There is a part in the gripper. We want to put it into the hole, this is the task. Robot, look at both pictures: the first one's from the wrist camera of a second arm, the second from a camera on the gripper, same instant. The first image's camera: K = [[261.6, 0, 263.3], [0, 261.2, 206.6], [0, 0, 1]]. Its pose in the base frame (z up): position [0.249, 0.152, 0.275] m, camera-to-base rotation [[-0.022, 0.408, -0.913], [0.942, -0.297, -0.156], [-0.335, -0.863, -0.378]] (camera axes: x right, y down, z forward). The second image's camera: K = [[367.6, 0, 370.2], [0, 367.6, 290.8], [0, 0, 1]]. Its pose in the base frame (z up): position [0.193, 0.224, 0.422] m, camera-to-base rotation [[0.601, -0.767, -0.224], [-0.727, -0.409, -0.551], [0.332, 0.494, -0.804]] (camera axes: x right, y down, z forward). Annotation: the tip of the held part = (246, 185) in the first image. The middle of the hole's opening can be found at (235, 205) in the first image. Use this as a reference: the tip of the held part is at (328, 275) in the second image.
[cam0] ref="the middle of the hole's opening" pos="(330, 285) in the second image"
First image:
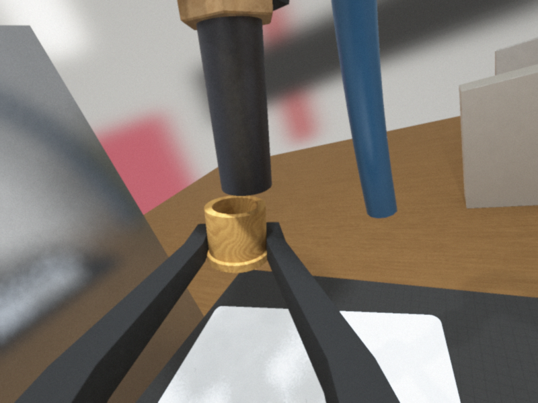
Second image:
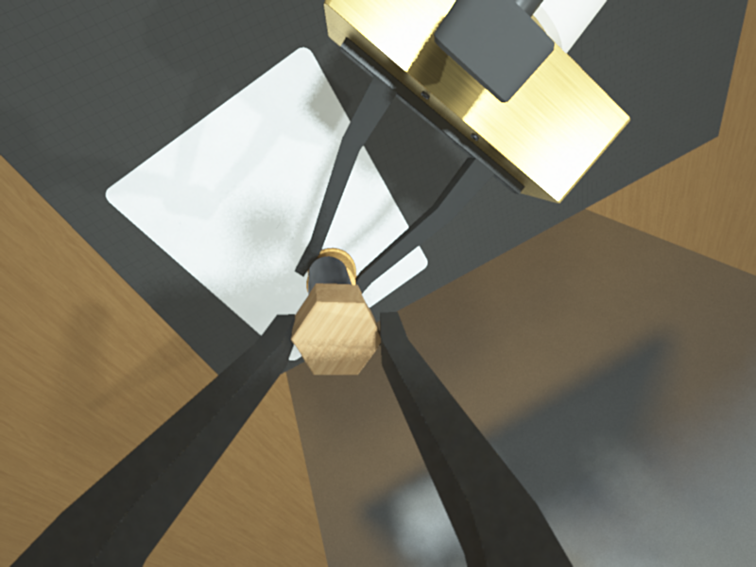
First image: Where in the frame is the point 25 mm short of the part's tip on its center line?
(240, 127)

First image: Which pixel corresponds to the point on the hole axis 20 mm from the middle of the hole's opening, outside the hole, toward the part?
(232, 165)

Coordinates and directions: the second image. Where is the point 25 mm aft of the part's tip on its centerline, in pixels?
(330, 289)

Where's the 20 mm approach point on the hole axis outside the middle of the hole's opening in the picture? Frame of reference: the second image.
(329, 298)

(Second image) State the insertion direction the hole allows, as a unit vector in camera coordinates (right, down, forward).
[-0.06, -0.37, 0.93]

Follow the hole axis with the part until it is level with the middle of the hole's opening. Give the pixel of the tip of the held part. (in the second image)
(329, 268)

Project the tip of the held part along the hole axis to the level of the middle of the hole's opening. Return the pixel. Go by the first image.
(248, 211)

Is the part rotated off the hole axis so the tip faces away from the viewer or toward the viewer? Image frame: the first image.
away

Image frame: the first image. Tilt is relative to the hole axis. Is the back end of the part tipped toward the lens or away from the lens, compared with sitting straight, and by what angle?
Toward the lens, 5°

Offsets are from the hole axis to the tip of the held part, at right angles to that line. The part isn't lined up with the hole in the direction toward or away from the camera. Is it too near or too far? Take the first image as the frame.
Too near

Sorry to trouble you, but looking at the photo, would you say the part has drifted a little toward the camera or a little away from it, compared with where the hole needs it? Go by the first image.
toward

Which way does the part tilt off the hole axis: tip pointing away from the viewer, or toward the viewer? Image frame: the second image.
away
